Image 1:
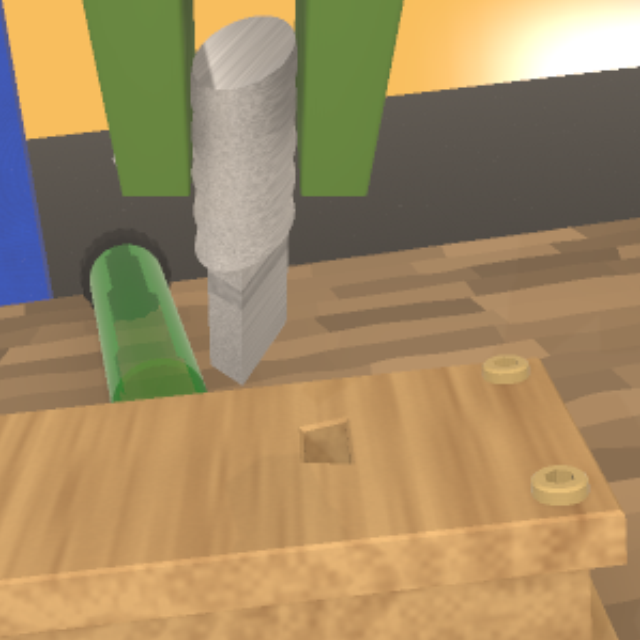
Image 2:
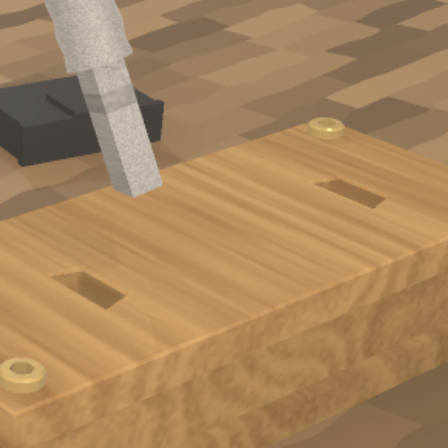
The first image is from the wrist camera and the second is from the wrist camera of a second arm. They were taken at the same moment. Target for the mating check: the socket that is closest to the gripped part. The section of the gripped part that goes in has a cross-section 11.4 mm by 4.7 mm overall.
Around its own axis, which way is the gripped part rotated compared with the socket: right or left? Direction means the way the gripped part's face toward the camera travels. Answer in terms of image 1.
Left
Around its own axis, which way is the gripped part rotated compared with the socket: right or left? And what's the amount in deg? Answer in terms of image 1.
Left, 27°
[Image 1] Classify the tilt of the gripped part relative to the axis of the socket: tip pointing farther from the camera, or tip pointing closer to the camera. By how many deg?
Farther, 25°
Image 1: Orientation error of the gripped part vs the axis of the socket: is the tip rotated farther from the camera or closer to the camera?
Farther
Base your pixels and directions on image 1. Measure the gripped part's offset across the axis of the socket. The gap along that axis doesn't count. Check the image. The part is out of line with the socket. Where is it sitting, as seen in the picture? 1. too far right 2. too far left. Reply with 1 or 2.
2
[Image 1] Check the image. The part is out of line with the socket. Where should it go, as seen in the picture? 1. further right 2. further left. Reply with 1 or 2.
1
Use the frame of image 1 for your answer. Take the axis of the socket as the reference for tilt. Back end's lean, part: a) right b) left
a
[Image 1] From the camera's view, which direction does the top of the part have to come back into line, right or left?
Left
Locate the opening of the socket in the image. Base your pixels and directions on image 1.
[325, 441]
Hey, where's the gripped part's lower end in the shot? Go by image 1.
[246, 348]
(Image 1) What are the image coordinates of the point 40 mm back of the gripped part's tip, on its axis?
[244, 52]
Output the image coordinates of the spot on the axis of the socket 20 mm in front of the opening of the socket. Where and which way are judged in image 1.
[308, 282]
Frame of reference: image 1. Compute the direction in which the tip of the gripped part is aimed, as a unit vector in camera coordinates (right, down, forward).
[-0.06, 0.75, 0.66]
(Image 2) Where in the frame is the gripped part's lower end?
[139, 188]
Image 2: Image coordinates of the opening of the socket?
[90, 284]
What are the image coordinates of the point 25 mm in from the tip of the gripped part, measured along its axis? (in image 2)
[84, 15]
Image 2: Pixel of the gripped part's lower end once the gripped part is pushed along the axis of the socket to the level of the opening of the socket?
[131, 269]
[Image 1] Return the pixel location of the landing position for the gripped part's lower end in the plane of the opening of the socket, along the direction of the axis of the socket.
[259, 449]
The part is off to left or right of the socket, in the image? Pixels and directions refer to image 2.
Right
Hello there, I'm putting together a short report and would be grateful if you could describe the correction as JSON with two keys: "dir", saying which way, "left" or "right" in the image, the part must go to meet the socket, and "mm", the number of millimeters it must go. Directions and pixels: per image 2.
{"dir": "left", "mm": 5.6}
